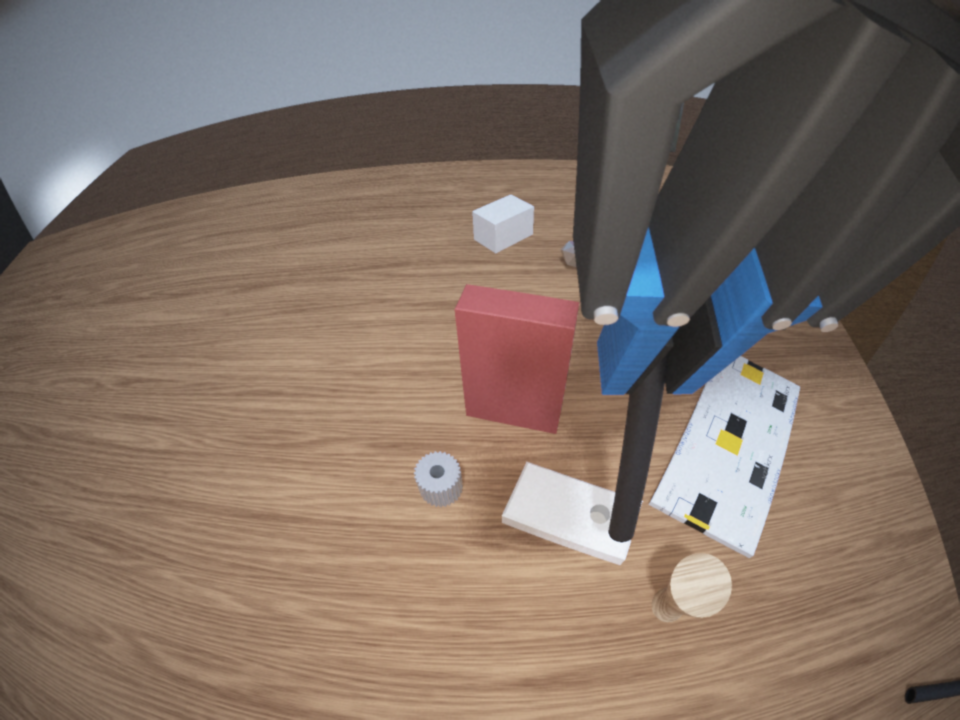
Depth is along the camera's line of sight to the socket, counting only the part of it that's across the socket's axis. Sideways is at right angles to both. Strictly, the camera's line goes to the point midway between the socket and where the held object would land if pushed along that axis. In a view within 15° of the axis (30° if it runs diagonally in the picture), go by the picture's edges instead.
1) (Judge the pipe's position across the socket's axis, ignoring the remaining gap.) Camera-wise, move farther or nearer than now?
Farther
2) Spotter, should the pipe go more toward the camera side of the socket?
No
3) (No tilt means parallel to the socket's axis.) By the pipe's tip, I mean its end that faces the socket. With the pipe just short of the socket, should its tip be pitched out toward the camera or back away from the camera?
Back away from the camera
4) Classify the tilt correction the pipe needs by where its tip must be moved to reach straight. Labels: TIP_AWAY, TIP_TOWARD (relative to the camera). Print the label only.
TIP_AWAY
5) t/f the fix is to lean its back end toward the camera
true
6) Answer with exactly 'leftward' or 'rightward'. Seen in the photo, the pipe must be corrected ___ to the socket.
leftward
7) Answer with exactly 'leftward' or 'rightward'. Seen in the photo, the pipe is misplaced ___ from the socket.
rightward
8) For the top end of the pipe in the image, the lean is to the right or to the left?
left
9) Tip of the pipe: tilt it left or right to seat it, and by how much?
Left by 14°
